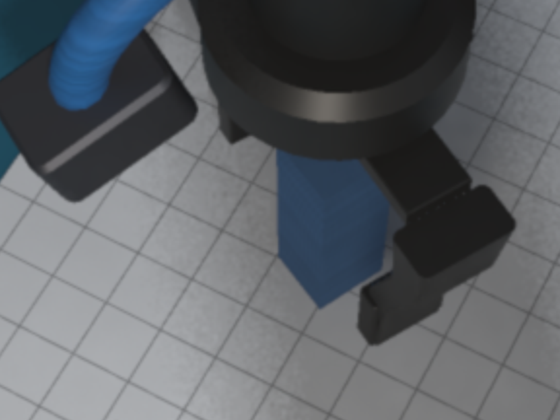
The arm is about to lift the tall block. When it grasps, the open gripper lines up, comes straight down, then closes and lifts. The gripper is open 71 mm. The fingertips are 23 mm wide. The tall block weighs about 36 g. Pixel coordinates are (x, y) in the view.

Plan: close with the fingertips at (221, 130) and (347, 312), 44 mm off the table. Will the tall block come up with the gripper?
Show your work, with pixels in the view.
Way in: clear.
The fingers overlap it by 28 mm from their tips.
Width at the pads: 22 mm
Once gripped, the pads press on it head-on.
Weight: about 36 g
Center of mass: (332, 210), 11 mm horizontally from the middle of where it's gripped
The pads can hold that.
Answer: Yes.
